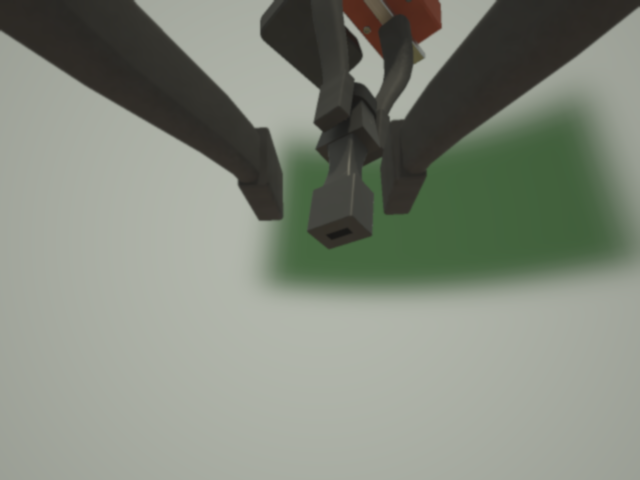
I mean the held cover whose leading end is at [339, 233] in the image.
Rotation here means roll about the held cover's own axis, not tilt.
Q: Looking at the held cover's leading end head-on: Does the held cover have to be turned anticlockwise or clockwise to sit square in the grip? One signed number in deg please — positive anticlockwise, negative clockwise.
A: +6
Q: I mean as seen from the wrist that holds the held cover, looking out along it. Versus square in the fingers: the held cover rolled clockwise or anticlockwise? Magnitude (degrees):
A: anticlockwise, 6°
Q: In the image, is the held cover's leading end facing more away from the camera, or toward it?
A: toward
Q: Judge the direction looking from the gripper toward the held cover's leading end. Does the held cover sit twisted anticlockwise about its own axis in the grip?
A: yes
